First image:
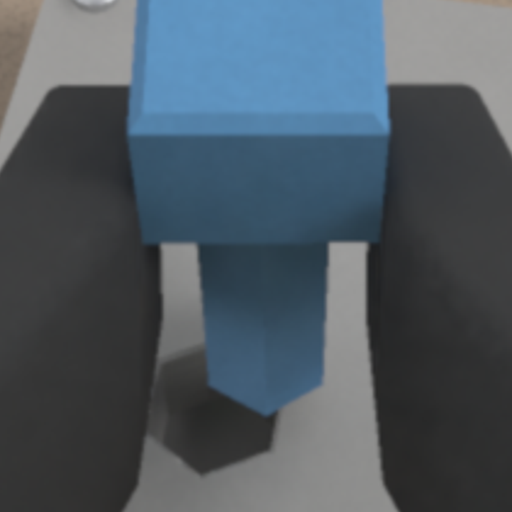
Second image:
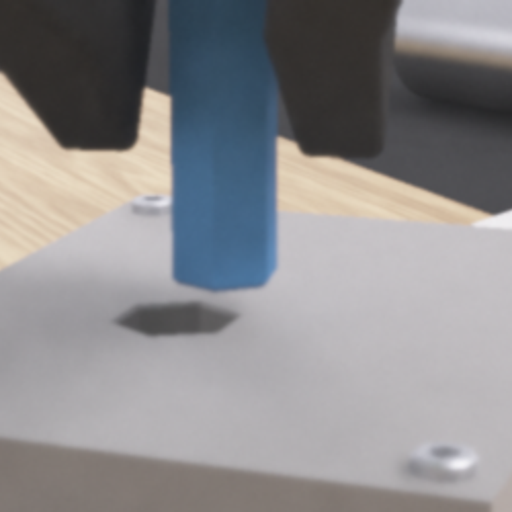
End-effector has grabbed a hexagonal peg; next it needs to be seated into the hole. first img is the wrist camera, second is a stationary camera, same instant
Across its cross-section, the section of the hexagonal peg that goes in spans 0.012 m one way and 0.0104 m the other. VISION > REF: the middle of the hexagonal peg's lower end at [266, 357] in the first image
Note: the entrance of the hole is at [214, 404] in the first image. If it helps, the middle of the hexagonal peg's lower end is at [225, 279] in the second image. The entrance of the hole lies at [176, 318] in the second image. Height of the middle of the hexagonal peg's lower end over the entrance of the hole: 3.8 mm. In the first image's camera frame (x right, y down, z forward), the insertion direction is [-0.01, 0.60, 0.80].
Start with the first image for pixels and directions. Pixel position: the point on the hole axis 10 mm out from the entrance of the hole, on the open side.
[210, 358]

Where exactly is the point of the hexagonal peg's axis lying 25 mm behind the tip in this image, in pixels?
[263, 223]

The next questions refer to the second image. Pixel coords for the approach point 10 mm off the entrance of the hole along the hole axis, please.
[174, 228]

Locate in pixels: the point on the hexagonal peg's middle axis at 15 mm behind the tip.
[224, 142]

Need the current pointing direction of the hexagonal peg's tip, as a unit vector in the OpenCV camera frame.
[0.02, 0.93, 0.37]

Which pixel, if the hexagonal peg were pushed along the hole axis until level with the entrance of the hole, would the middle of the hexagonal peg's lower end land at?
[225, 313]

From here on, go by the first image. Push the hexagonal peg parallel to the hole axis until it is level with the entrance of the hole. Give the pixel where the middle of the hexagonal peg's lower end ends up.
[266, 375]

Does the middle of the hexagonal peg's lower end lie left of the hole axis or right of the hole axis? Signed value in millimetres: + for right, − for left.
5

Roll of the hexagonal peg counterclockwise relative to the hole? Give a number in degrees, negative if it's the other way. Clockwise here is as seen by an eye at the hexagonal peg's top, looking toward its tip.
10

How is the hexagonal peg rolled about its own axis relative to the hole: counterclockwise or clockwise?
counterclockwise

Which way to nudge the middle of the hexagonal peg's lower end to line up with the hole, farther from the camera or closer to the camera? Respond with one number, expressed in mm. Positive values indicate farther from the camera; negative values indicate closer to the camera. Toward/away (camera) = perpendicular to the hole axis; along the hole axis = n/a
-3

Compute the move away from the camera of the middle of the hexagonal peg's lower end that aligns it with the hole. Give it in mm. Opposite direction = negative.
-3
